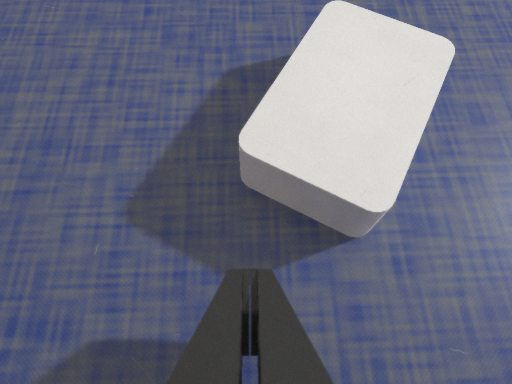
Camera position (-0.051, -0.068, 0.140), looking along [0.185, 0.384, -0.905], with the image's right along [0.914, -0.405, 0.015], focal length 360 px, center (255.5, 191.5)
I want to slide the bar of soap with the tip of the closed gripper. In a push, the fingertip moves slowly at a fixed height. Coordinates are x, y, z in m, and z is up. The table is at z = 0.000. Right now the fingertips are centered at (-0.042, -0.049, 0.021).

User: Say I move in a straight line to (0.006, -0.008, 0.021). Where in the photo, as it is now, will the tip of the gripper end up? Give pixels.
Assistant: (321, 140)

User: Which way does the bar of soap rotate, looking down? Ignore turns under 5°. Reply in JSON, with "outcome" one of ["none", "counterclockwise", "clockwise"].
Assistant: {"outcome": "none"}
